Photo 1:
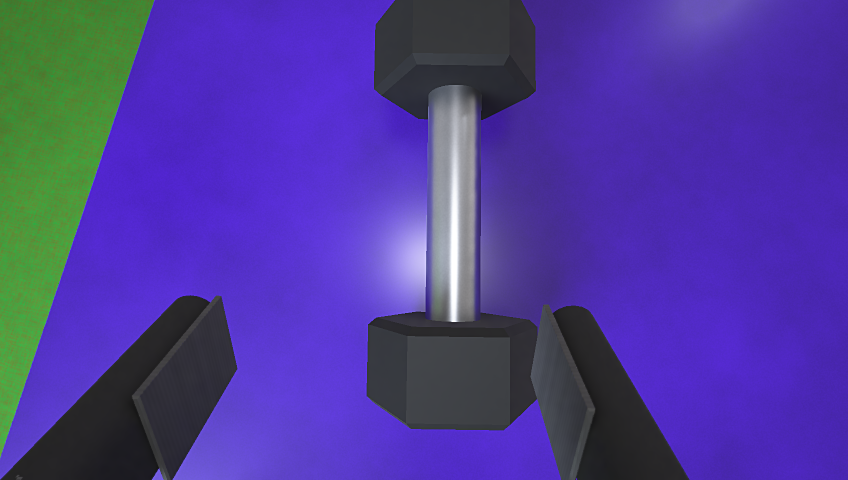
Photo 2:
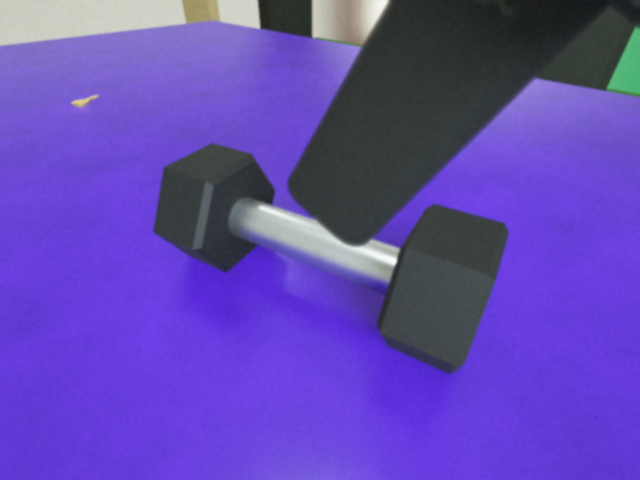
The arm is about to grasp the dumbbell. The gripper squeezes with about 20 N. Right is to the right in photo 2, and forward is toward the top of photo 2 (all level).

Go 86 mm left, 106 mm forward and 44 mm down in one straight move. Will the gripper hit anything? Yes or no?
Yes
